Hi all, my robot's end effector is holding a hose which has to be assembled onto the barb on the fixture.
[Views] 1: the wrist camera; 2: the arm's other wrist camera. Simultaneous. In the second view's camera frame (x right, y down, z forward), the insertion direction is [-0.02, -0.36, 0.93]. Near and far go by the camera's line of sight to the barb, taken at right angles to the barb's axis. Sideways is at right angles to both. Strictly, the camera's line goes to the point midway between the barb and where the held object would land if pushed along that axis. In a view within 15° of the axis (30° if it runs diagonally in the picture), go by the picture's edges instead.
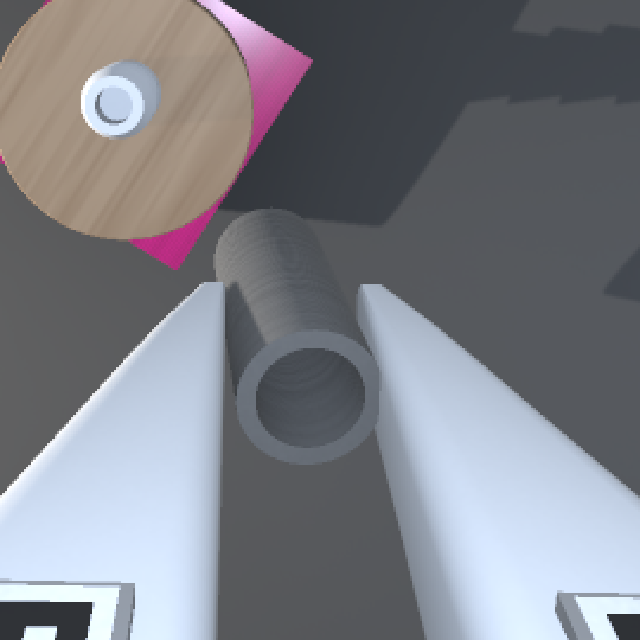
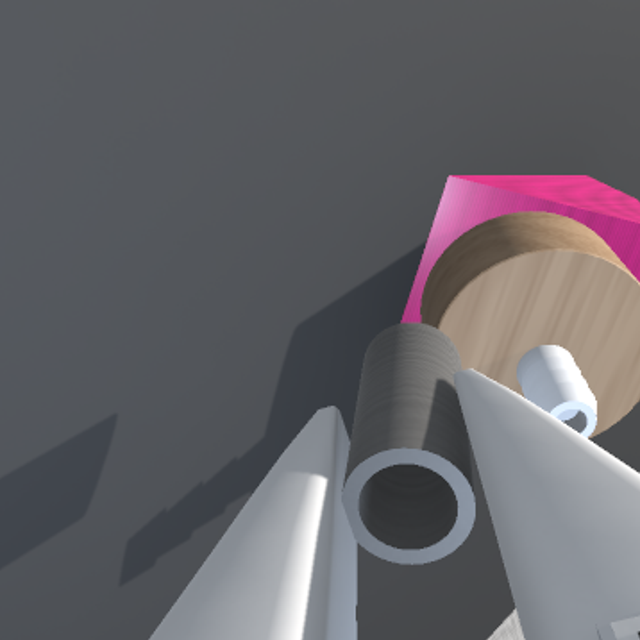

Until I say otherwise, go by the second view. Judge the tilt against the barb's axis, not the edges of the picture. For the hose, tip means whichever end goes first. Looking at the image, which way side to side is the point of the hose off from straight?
Right

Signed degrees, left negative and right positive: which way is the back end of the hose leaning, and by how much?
-5°

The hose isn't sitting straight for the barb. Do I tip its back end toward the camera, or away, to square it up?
Away

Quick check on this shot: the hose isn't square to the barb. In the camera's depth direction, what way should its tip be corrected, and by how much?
Toward the camera, 7°

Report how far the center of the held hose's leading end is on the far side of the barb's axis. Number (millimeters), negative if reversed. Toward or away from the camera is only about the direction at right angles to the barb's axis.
-24

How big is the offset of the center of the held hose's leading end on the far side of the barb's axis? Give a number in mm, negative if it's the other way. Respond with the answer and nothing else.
-24
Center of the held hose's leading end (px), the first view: (268, 258)
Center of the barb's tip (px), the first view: (113, 105)
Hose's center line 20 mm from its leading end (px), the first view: (286, 317)
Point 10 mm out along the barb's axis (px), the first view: (104, 113)
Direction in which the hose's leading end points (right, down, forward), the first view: [-0.06, -0.23, 0.97]
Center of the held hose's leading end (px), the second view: (412, 366)
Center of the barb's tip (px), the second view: (571, 422)
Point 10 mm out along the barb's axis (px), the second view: (587, 456)
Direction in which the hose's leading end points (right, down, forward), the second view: [0.10, -0.28, 0.96]
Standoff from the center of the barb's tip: 5 mm
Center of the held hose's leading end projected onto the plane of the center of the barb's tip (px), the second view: (409, 353)
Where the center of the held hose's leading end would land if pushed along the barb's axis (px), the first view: (267, 250)

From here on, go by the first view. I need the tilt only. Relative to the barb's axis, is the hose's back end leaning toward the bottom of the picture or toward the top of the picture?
Down
